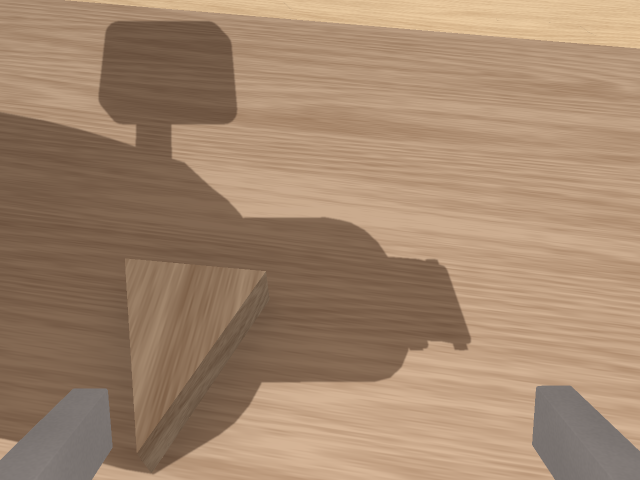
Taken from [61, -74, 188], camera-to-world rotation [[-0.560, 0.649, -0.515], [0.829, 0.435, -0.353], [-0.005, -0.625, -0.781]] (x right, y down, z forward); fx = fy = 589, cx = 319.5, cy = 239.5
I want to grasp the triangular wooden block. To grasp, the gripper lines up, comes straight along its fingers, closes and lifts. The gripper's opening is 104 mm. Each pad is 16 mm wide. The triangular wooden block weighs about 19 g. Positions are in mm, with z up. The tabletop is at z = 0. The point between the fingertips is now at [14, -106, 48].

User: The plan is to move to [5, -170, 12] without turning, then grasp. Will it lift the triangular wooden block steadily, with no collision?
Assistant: Yes.

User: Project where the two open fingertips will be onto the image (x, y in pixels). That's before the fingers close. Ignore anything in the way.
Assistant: [26, 337] and [333, 335]

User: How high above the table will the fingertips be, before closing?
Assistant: 12 mm
